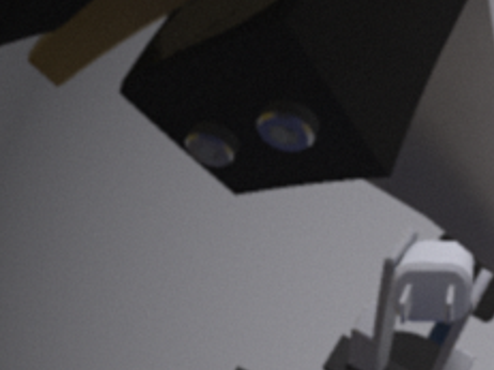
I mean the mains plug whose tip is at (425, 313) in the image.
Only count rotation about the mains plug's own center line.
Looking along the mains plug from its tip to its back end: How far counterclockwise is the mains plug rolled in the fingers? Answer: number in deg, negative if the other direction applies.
25
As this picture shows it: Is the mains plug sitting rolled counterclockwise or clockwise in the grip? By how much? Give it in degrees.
counterclockwise, 25 deg
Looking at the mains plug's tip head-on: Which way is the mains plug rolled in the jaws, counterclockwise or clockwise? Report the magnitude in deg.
counterclockwise, 25 deg
